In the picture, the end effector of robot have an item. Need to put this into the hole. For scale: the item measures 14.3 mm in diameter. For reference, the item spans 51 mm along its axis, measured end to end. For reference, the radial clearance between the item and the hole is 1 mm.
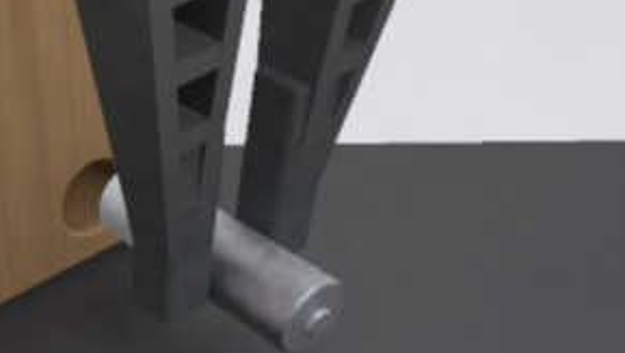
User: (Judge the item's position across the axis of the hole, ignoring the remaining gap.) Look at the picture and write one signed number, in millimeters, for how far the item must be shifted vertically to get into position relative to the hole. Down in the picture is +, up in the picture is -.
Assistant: +3.3 mm
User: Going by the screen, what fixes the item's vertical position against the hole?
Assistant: Bring it lower
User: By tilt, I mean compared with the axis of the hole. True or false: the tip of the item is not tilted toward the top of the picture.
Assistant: False
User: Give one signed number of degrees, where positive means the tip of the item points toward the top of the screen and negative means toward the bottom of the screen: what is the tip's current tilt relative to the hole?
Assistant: 2
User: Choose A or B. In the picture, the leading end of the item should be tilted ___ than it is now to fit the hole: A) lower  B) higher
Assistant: A
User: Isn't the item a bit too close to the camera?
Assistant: Yes
